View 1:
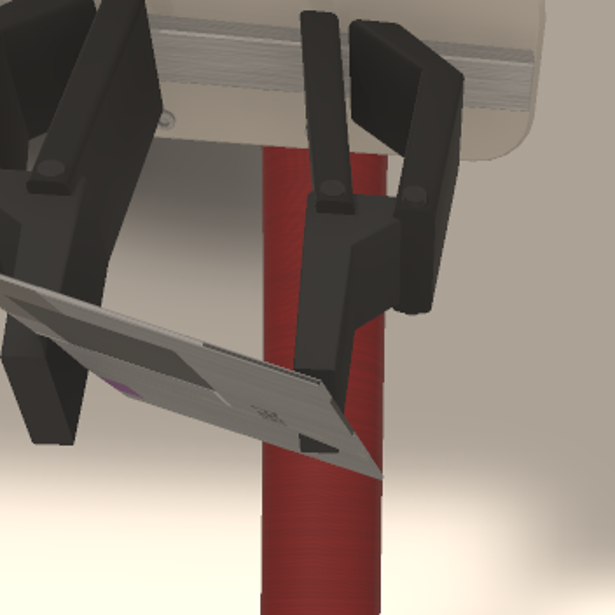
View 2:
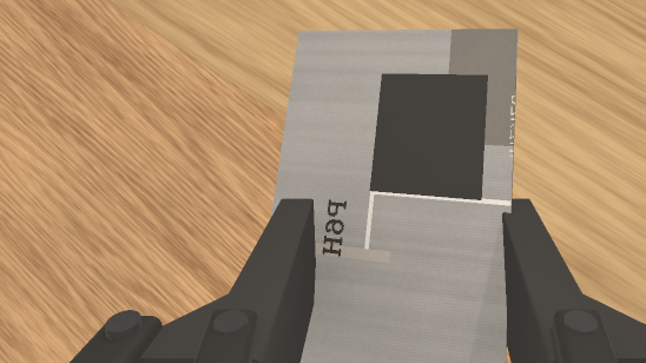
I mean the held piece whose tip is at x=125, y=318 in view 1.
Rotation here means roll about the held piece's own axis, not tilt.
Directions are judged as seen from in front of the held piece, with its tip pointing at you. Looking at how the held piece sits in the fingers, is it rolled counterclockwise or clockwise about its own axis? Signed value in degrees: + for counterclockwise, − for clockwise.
-18
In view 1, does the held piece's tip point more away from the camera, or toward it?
Toward
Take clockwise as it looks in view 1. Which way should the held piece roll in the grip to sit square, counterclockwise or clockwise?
Counterclockwise
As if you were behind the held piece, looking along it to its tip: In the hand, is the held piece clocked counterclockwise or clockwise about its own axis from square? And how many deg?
Counterclockwise, 18°
